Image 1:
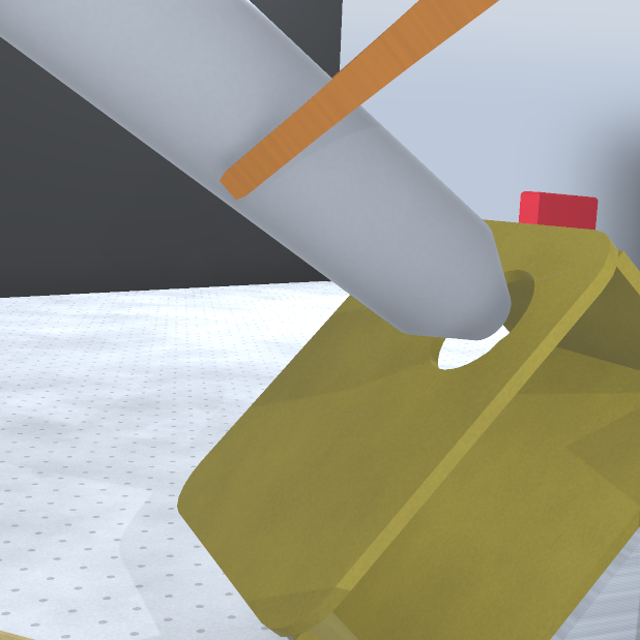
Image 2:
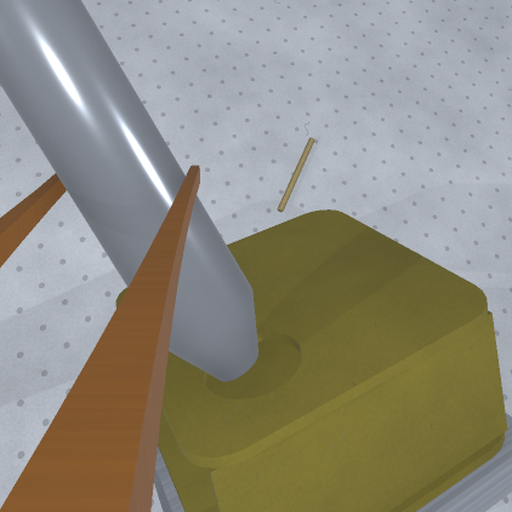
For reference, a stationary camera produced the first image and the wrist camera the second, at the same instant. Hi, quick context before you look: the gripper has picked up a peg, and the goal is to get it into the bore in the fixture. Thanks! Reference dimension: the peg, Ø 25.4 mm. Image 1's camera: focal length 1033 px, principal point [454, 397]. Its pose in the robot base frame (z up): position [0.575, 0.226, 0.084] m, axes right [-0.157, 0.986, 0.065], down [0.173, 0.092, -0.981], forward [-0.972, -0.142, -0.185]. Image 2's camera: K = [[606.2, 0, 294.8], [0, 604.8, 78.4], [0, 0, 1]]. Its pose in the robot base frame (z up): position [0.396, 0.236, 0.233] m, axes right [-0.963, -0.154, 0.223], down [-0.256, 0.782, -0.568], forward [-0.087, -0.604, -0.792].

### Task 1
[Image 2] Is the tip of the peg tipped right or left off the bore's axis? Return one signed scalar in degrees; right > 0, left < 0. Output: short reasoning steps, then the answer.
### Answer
Tip at [238, 363]
50 mm back along its center line: [139, 202]
If it were straight, that would be at [197, 185]
The difference has a component of 61.2 px left
At about 4.19 px/mm, that's 61.2 / 4.19 = 14.6 mm
Its back end leans asin(14.6 / 50) = 17° that way, so its tip points right
Final answer: +17
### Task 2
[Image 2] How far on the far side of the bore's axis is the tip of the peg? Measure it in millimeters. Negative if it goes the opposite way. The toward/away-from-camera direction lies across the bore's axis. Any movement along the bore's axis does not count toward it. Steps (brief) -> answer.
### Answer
Image 2: tip at [238, 363], bore at [253, 362]
Image 1: tip at [485, 313], bore at [480, 318]
Let g be the gap along the axis, d the offset away from image 2's camera, and s the offset to the right in image 2
s ≈ -3.7 mm
In image 2 it looks 0.8 mm out along the axis: 0.82 g + 0.58 d + 0.01 s = 0.8
In image 1 it looks 1.4 mm across the axis (right is positive): -1.0 d = 1.4
Solving: g = 2.0 mm, d = -1.4 mm
Final answer: -1.4
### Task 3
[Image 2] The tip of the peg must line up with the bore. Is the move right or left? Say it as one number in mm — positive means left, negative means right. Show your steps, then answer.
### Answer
Tip at [238, 363], bore at [253, 362]
Gap along the axis ≈ 2.0 mm
Pushed straight in, it lands at [239, 370]
Its miss has a component of 14.5 px left
Scale that way ≈ 3.9 px/mm
Offset = 14.5 / 3.9 = 3.7 mm
Final answer: -3.7
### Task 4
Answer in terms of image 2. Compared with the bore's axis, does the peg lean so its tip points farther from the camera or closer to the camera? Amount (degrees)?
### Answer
6° closer
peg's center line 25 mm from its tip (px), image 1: [404, 246]
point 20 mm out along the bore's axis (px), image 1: [415, 248]
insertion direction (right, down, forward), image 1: [0.62, 0.63, 0.46]
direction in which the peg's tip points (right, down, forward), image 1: [0.59, 0.42, 0.69]
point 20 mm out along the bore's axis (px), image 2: [237, 295]
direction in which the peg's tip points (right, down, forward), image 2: [0.47, 0.87, 0.14]
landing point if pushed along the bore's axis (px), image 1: [491, 319]
